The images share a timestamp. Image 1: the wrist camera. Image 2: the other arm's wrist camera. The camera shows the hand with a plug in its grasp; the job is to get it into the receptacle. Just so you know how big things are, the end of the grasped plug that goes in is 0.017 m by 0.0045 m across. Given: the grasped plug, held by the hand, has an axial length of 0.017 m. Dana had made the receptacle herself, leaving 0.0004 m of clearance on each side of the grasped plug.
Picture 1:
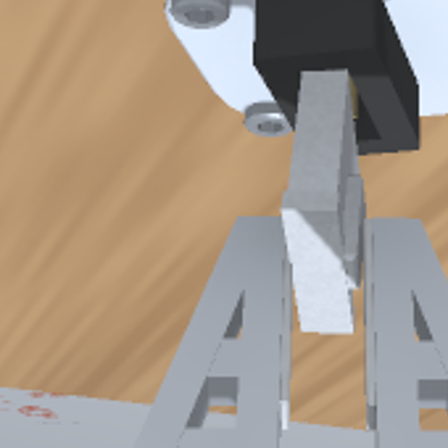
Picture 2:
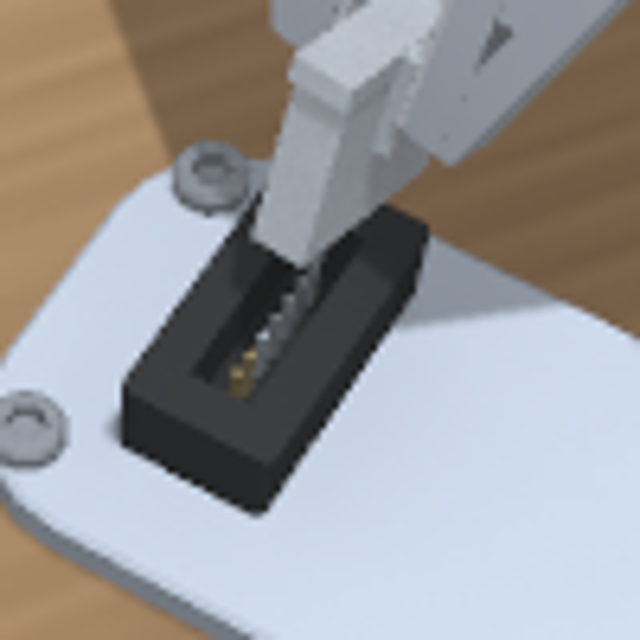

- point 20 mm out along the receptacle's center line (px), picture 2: (307, 140)
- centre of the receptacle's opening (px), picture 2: (279, 305)
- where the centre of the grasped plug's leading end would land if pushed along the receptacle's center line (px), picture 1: (332, 78)
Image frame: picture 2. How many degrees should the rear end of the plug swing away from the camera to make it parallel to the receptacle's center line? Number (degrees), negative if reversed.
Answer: -15
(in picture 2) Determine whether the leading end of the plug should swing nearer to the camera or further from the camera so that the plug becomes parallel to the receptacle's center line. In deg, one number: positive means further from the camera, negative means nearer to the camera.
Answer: 15
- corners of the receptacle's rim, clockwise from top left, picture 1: (296, 73), (346, 68), (382, 139), (336, 143)
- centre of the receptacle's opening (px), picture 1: (341, 107)
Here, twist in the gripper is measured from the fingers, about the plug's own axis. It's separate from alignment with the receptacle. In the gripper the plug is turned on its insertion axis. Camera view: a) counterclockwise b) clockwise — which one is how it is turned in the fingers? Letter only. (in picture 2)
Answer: a
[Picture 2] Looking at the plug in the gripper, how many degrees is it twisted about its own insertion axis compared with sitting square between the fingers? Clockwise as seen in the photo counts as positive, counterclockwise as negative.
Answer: -5°
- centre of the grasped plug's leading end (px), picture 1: (332, 126)
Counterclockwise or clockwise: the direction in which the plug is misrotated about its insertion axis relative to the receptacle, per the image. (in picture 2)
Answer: clockwise
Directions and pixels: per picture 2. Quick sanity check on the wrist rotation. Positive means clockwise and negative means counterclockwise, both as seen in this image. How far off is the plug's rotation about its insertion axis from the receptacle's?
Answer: 8°
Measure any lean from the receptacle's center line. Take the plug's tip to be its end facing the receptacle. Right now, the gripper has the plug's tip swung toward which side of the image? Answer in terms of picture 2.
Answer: Left
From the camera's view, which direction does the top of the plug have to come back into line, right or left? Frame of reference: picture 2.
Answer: Left
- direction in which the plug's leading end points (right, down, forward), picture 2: [-0.15, 0.66, 0.73]
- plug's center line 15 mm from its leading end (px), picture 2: (389, 41)
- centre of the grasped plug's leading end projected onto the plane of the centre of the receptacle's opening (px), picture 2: (331, 246)
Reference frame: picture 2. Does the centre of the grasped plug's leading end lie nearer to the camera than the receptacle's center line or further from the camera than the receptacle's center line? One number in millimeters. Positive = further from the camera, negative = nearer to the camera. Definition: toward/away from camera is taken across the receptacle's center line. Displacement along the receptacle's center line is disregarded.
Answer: 6
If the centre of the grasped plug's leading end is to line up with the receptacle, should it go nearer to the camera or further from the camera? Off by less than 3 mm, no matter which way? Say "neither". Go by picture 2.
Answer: nearer
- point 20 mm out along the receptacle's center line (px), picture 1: (341, 298)
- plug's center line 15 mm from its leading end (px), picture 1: (320, 255)
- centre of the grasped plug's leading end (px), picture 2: (339, 205)
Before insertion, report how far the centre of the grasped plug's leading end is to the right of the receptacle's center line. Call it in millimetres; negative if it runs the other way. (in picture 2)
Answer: 3
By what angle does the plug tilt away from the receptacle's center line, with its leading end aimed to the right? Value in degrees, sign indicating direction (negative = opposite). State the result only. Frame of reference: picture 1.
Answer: 4
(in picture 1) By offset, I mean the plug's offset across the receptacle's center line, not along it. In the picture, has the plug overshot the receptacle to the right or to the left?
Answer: It has overshot to the left.
